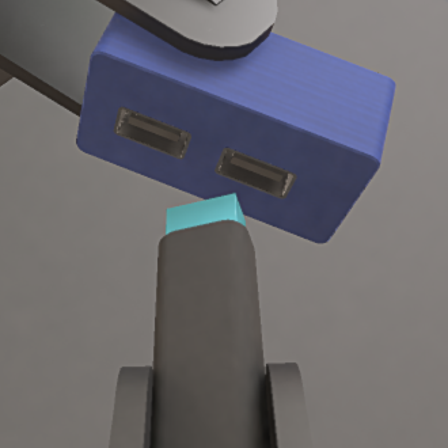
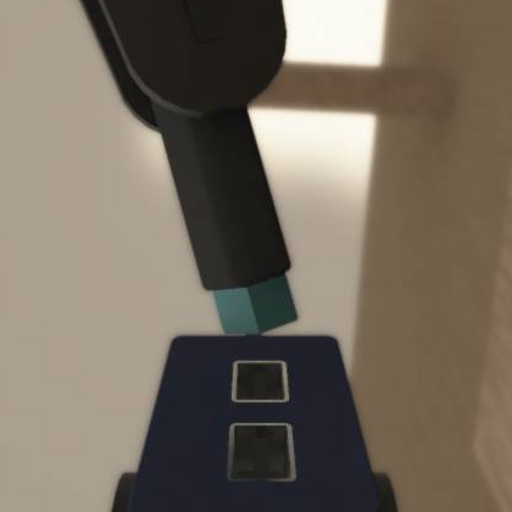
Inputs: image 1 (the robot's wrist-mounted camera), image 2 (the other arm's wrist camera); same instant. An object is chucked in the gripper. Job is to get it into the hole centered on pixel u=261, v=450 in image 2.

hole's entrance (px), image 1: (151, 133)
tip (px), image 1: (206, 214)
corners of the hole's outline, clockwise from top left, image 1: (122, 108), (188, 134), (180, 157), (116, 132)
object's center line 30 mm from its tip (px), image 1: (209, 400)
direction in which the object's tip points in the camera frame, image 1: [-0.02, -0.56, 0.83]
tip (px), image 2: (260, 327)
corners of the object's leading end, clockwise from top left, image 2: (223, 334), (260, 320), (300, 320), (259, 335)
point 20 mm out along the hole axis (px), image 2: (261, 285)
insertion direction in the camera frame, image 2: [0.00, 0.98, 0.20]
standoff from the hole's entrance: 9.9 mm
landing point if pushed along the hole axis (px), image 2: (260, 398)
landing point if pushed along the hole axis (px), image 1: (225, 161)
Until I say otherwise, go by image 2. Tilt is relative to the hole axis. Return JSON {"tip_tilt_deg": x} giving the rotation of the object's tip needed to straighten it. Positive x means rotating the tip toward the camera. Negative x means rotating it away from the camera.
{"tip_tilt_deg": -15}
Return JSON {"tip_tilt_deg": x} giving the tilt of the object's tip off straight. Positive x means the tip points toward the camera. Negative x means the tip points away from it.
{"tip_tilt_deg": 15}
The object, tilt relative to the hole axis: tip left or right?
right
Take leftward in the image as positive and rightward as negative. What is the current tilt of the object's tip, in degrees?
-16°
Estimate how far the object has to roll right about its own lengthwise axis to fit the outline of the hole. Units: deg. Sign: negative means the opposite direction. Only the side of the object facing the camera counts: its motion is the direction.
-31
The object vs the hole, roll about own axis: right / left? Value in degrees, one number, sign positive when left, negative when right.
-31
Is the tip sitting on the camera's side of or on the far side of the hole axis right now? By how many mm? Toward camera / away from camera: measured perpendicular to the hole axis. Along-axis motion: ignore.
far side, 12.1 mm
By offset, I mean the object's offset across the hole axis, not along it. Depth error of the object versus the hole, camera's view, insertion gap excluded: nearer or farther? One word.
farther
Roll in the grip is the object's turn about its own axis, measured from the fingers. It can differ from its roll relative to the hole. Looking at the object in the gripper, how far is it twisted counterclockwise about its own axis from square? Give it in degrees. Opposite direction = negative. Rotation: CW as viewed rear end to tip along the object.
+16
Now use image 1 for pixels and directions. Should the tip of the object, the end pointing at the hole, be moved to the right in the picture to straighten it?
Yes
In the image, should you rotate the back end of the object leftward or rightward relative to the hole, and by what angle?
Leftward, 14°
